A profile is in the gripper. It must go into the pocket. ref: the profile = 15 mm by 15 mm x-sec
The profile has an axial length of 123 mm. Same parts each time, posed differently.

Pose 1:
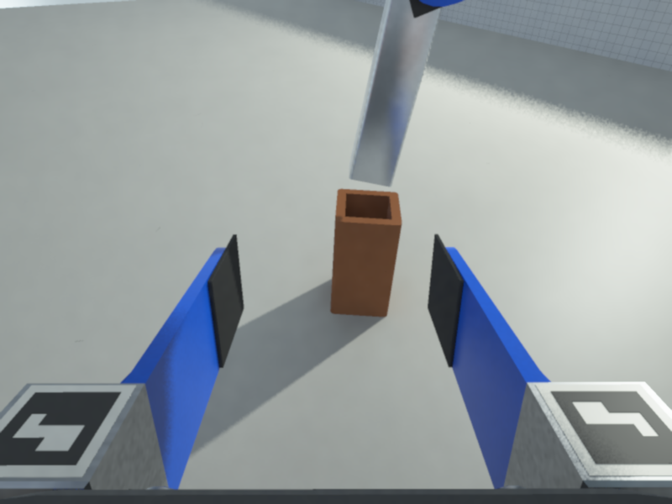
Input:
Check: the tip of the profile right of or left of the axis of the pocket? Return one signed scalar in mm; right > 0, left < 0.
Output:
-0.6
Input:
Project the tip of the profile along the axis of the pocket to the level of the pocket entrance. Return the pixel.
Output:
(366, 205)
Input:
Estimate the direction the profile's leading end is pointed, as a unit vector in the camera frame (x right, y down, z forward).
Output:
[-0.19, 0.83, 0.53]

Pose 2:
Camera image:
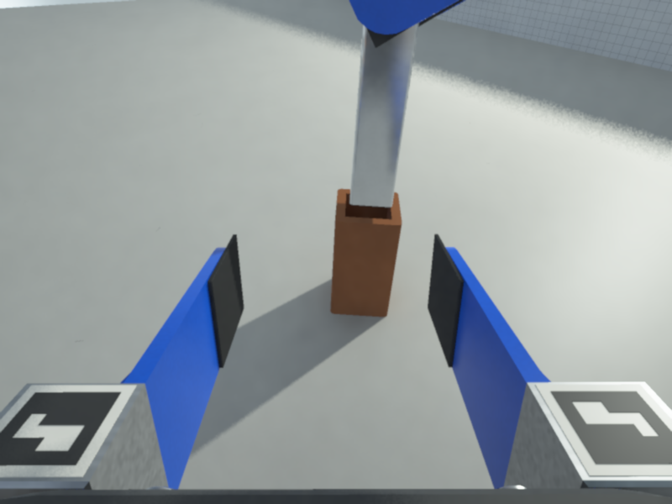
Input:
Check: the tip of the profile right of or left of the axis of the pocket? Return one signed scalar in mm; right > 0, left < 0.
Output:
0.5
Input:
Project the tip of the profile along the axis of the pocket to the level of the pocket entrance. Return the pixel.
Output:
(369, 206)
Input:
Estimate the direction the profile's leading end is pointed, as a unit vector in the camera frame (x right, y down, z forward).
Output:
[-0.05, 0.79, 0.61]

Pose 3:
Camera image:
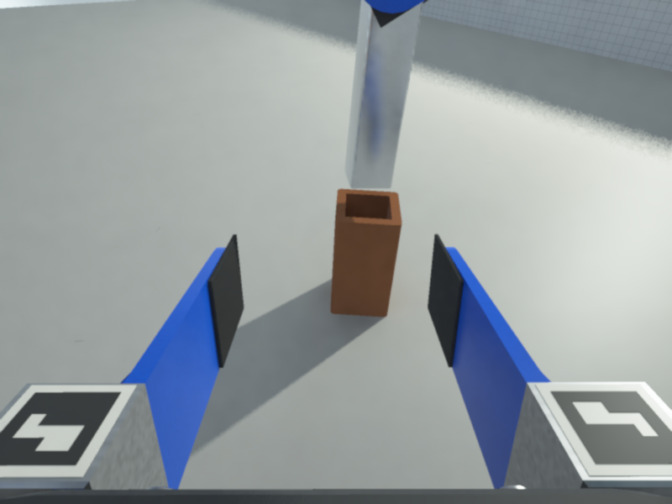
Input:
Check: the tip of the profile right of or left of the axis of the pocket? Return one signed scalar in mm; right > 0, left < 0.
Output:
-1.3
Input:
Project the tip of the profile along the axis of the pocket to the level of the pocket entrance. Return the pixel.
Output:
(365, 199)
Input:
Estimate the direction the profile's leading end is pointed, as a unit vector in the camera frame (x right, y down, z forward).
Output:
[-0.08, 0.79, 0.60]

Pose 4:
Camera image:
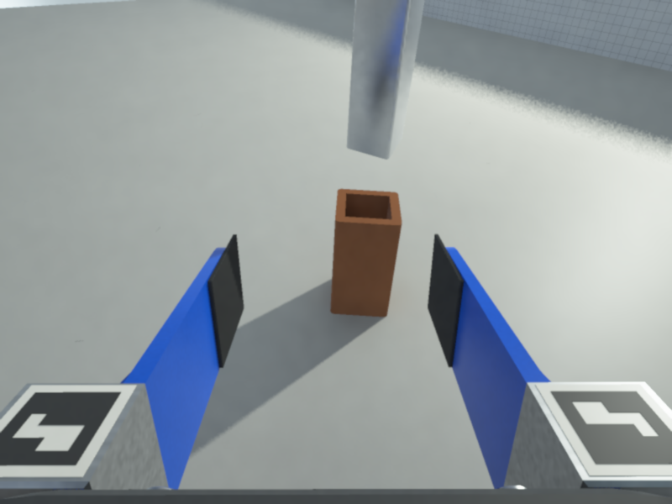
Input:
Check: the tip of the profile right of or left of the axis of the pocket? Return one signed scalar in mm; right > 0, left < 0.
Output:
0.0
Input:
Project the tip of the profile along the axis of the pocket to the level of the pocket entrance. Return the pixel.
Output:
(368, 205)
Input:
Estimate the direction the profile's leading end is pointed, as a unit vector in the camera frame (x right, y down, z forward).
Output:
[-0.03, 0.68, 0.73]

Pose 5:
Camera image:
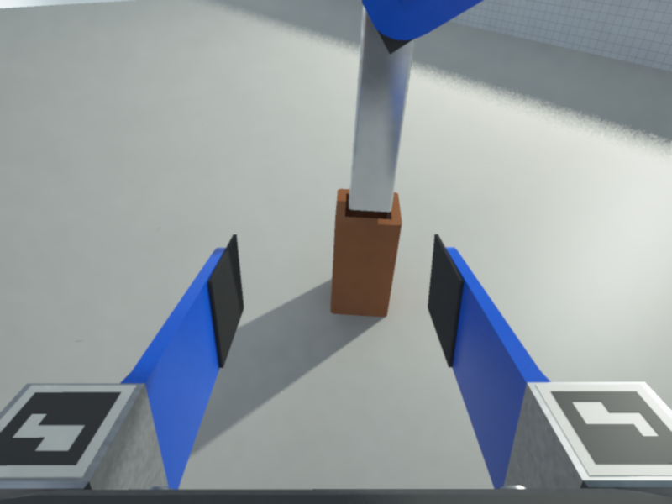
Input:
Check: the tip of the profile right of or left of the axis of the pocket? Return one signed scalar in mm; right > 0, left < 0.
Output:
0.3
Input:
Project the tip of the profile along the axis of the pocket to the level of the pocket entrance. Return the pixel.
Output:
(369, 207)
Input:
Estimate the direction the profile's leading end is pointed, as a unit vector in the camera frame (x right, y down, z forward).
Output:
[-0.05, 0.80, 0.60]

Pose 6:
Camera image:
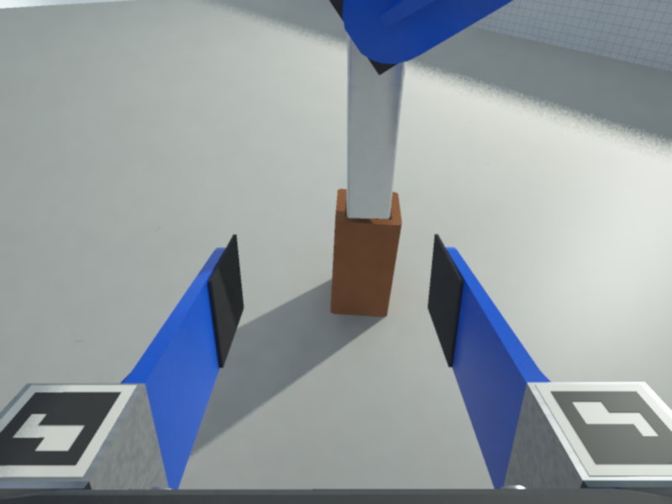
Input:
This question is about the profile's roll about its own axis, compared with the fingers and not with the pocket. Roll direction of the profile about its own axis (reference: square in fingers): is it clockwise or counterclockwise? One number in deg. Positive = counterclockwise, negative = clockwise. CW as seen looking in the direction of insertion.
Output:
0
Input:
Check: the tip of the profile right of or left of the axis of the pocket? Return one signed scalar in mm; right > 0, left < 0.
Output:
-0.1
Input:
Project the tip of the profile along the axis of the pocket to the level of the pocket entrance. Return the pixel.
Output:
(367, 212)
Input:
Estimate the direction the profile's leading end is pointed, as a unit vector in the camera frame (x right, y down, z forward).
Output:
[0.01, 0.66, 0.75]
